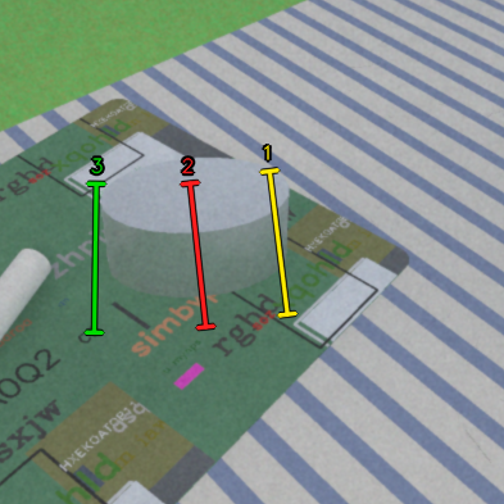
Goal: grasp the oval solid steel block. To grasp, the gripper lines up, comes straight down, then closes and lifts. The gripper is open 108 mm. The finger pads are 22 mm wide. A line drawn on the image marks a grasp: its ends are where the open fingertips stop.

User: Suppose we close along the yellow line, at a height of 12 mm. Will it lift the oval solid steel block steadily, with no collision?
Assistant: No
